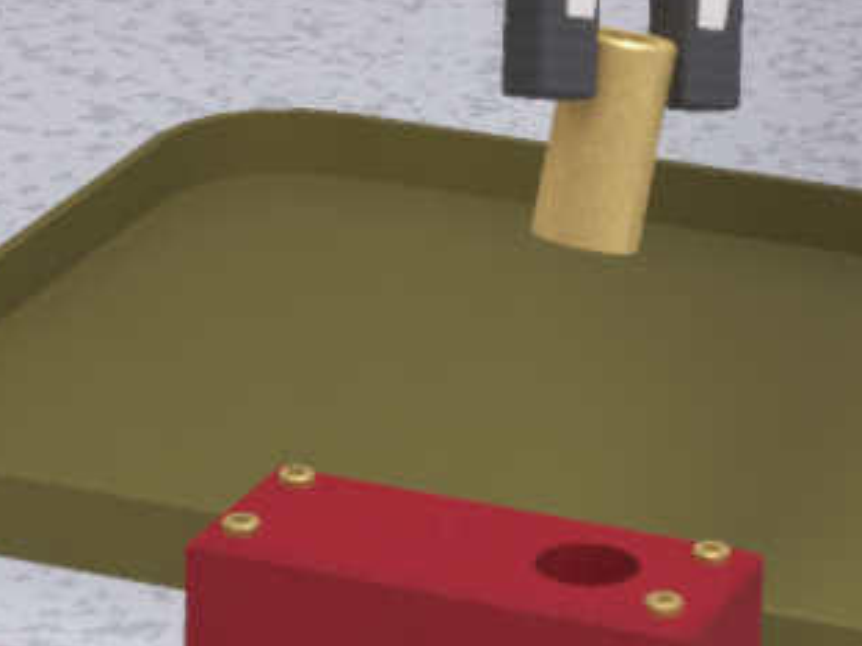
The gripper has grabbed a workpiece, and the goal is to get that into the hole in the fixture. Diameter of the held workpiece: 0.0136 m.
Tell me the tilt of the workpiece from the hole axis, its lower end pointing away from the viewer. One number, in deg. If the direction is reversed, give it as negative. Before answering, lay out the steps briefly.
If it were straight, the workpiece would be seen about 70° from end-on
It's seen about 81° from end-on
Its rear end leans 81 - 70 = 11° away from the viewer, so its lower end points toward the viewer
Answer: -11
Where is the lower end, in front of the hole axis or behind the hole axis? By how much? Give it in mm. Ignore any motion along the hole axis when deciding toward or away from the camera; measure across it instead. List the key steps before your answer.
Lower end at [584, 240], hole at [586, 564]
Gap along the axis ≈ 46.1 mm
Pushed straight in, it lands at [572, 575]
Its miss has a component of 11.4 px toward the viewer
Scale that way ≈ 3.1 px/mm
Offset = 11.4 / 3.1 = 3.7 mm
Answer: in front, 3.7 mm
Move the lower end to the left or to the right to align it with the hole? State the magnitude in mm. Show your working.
Lower end at [584, 240], hole at [586, 564]
Gap along the axis ≈ 46.1 mm
Pushed straight in, it lands at [572, 575]
Its miss has a component of 13.8 px to the left
Scale that way ≈ 7.74 px/mm
Offset = 13.8 / 7.74 = 1.8 mm
Answer: right, 1.8 mm
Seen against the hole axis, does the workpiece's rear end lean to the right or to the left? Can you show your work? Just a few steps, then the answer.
Lower end at [584, 240]
20 mm back along its center line: [614, 85]
If it were straight, that would be at [589, 89]
The difference has a component of 24.0 px to the right
At about 8.0 px/mm, that's 24.0 / 8.0 = 3.0 mm
Its rear end leans asin(3.0 / 20) = 9° that way, so its lower end points to the left
Answer: right
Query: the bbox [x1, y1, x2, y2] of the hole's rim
[533, 543, 640, 586]
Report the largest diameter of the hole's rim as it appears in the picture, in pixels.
107 px
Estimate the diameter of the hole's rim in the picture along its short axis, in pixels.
42 px
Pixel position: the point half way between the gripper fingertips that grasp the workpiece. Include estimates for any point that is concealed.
[621, 103]
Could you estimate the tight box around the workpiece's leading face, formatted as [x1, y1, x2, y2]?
[531, 226, 637, 253]
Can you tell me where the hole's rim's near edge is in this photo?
[586, 585]
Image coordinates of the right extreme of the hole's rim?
[640, 566]
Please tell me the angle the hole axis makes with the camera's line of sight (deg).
66°
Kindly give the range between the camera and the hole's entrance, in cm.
68.1 cm
